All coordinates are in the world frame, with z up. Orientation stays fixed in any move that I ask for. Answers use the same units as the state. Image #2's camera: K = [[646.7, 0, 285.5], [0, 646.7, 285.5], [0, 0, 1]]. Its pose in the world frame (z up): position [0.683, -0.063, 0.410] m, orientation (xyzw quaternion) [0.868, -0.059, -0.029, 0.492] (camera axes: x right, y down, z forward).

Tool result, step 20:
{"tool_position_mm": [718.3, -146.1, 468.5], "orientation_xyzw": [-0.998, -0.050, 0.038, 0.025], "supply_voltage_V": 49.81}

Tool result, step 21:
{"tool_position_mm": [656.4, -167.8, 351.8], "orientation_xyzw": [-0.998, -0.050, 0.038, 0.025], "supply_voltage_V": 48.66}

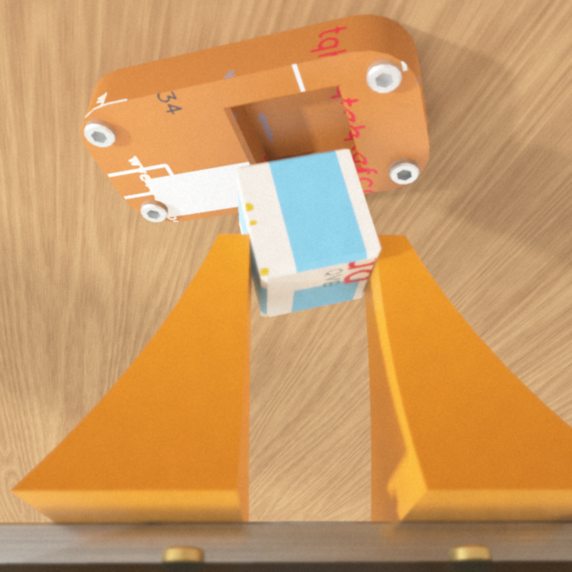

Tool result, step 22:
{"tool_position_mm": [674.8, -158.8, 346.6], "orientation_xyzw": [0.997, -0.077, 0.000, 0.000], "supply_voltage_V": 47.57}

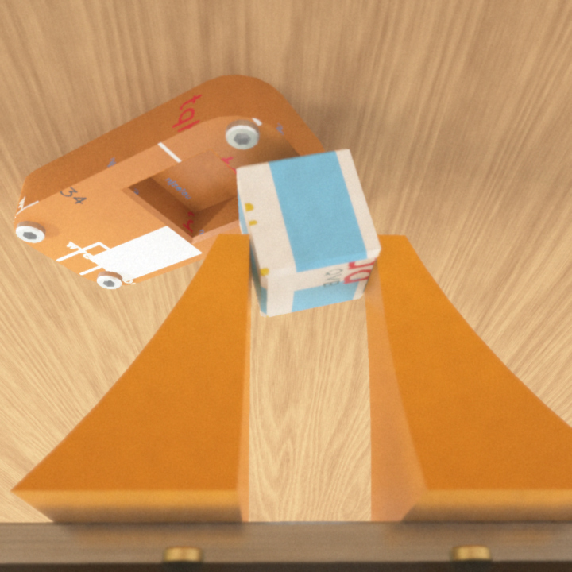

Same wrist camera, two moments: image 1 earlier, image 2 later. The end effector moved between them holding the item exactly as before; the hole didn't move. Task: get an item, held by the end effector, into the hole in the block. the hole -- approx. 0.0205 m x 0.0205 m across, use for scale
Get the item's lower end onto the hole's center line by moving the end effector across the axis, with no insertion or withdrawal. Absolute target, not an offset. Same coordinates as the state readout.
[655.6, -167.1, 346.6]
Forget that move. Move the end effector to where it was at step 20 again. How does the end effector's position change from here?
[43.5, 12.7, 121.9]
